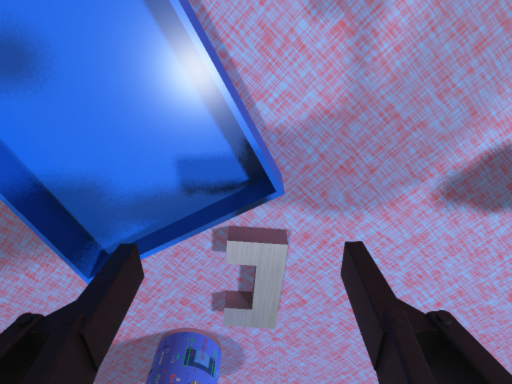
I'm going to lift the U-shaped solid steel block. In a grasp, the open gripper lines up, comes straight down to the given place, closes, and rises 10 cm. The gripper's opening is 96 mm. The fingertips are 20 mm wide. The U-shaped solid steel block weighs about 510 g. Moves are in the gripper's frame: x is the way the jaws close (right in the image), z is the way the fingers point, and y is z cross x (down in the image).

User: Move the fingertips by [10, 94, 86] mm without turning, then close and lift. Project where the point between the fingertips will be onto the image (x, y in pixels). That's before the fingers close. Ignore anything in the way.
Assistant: [261, 281]

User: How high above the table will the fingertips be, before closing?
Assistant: 7 mm

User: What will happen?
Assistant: It's held firmly, and lifts cleanly.
